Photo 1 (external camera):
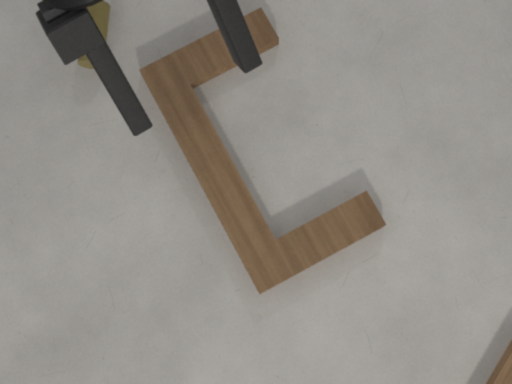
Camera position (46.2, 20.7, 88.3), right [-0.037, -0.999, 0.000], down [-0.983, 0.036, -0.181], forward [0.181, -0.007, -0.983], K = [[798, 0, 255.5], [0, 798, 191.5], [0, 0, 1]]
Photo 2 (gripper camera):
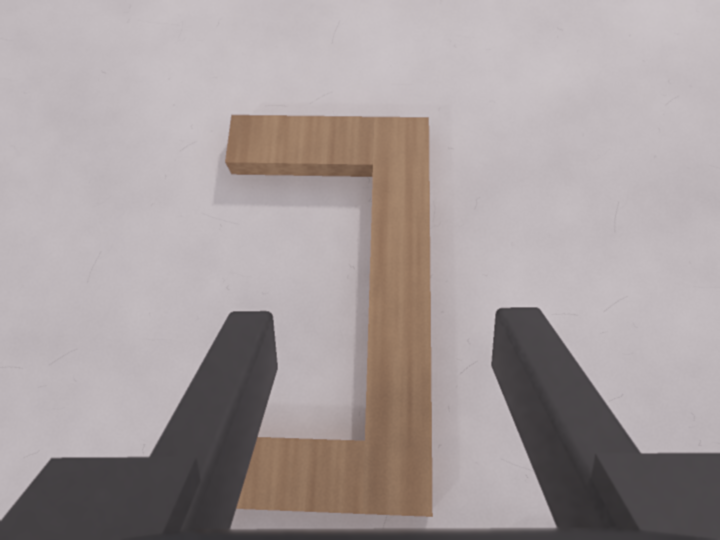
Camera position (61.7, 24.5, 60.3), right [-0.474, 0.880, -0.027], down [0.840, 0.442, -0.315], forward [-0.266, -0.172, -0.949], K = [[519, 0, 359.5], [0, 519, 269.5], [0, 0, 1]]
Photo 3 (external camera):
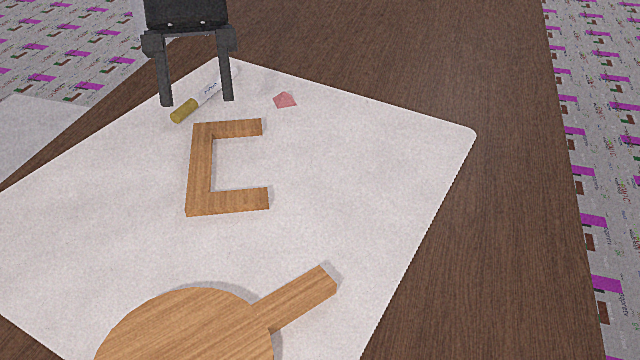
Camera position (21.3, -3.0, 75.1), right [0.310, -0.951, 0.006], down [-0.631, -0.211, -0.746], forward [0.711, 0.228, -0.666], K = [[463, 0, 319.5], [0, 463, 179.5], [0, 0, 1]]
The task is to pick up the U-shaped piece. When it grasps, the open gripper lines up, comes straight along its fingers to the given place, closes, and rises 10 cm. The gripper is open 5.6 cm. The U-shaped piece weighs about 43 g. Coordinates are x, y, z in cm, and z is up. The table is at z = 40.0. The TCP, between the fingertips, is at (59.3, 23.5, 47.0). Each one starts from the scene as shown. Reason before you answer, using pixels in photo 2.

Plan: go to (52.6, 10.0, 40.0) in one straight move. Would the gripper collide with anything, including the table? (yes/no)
Path of the gripper's tip: (383, 340) to (190, 106)
Height above the table: 7.0 cm to 0.0 cm
After 12.7 cm, a finger hits the U-shaped piece at (310, 159).
Answer: yes

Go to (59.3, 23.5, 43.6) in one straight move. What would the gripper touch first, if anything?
Path of the gripper's tip: (383, 340) to (382, 360)
Height above the table: 7.0 cm to 3.6 cm
Nothing is in the way.
Answer: Nothing
